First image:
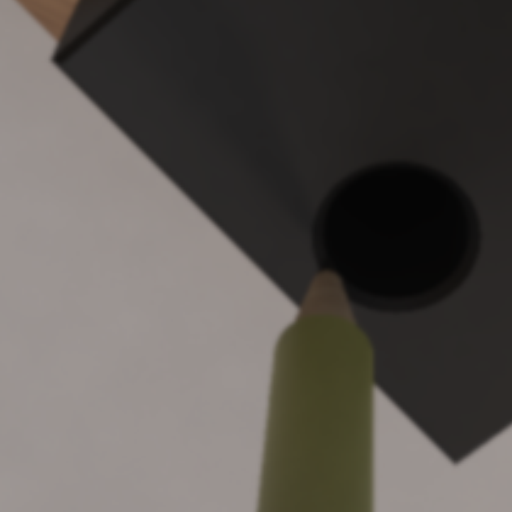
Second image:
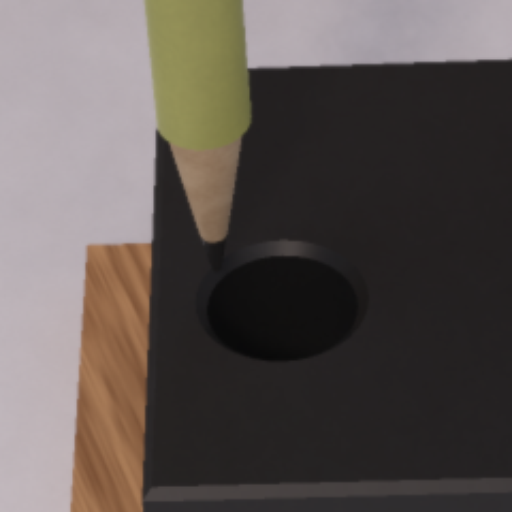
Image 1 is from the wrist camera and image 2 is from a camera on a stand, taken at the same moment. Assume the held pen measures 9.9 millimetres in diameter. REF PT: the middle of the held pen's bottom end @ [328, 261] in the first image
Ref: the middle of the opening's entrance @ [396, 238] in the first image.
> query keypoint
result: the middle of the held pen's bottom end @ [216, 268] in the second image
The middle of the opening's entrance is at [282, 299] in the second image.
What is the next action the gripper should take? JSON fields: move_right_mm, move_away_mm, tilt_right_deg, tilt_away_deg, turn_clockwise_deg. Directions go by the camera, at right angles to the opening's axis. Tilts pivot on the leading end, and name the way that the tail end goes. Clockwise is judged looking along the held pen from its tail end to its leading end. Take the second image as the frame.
{"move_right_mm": 6.9, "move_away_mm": -3.8, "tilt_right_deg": 1, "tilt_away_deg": -1, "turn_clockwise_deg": 0}
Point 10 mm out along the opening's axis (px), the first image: [400, 280]
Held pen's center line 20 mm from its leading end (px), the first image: [323, 351]
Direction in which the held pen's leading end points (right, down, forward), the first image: [0.05, -0.36, 0.93]
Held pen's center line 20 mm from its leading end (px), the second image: [204, 128]
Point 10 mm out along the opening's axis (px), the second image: [278, 232]
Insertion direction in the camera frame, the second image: [0.06, 0.70, 0.71]
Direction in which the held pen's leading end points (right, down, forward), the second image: [0.07, 0.71, 0.70]
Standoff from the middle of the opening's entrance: 1.6 mm
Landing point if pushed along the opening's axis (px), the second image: [217, 279]
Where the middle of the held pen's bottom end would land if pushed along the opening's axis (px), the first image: [328, 254]
